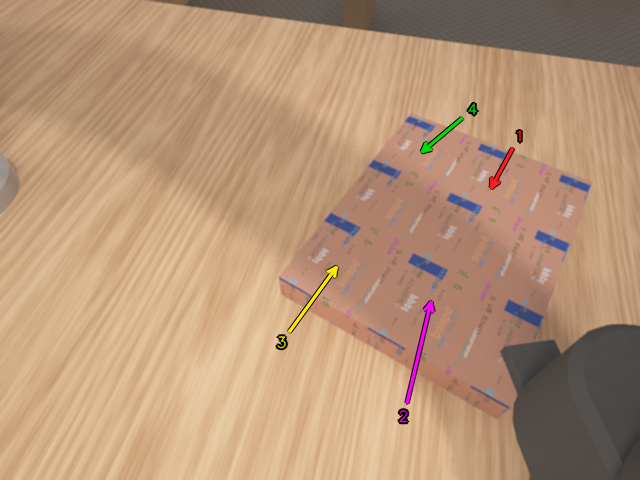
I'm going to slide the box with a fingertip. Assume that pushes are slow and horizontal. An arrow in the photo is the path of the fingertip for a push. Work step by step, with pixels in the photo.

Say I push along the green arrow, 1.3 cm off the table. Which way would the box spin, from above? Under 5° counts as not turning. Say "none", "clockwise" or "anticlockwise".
Center of mass: (445, 235)
Path: (461, 118) to (422, 151)
Looking along the push, its line passes 7.0 cm right of the center of mass.
Pushing on the right turns it counterclockwise.
Answer: anticlockwise
